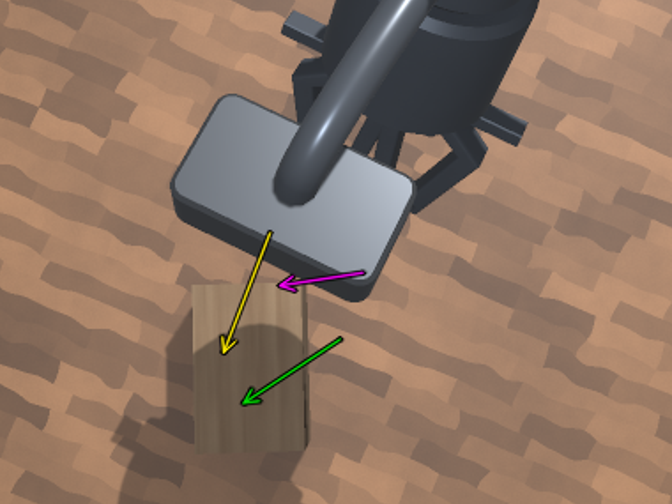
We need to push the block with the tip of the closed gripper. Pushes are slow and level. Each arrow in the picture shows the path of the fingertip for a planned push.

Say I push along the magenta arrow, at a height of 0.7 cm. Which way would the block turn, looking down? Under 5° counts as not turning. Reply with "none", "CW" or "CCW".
CCW
